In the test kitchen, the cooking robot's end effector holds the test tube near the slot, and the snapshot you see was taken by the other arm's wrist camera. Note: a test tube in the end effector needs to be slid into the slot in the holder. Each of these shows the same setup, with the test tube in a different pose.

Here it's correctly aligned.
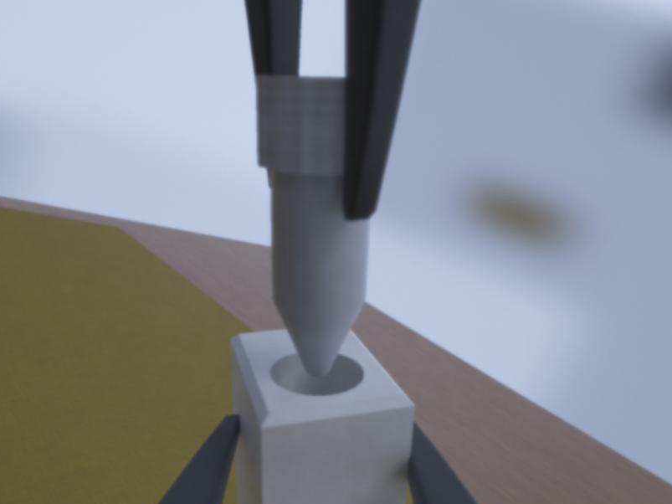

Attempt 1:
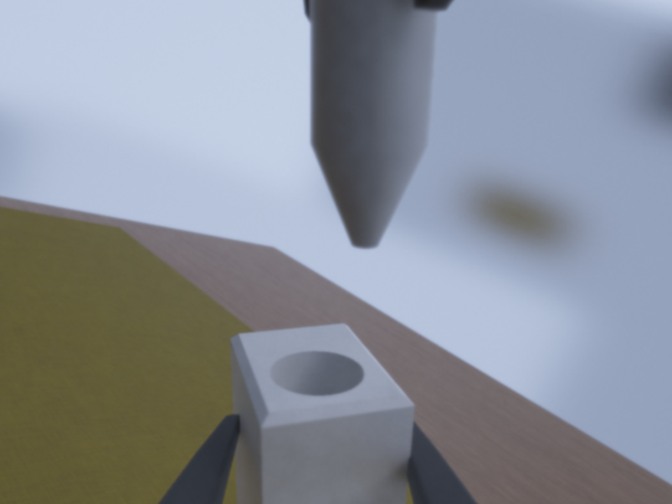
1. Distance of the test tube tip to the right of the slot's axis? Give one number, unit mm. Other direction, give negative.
7.8

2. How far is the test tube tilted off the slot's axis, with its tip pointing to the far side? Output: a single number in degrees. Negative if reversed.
2

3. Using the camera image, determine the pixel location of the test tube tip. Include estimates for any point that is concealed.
[364, 244]

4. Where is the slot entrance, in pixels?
[317, 371]

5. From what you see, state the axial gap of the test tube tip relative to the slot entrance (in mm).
29.3

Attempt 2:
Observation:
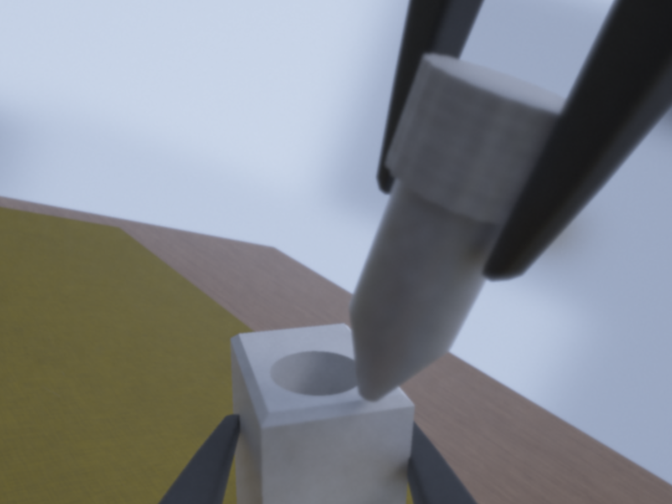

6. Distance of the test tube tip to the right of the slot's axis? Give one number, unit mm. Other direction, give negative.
10.1

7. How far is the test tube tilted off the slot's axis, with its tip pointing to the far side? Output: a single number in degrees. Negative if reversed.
11

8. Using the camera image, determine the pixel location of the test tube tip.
[369, 392]

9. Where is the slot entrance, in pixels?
[317, 371]

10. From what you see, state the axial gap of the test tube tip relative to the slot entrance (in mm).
2.4
